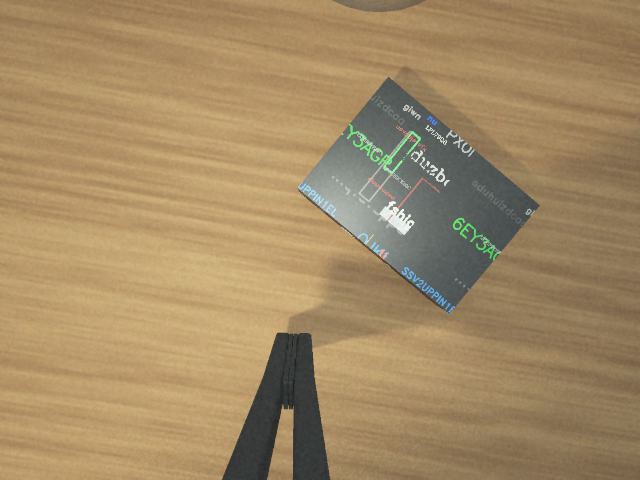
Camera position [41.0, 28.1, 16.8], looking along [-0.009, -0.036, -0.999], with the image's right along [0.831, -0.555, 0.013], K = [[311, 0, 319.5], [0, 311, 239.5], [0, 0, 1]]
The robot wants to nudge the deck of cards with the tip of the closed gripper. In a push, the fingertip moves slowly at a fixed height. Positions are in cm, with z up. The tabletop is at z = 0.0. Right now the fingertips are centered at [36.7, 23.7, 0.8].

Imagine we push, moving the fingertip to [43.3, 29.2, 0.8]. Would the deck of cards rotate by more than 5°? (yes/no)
yes
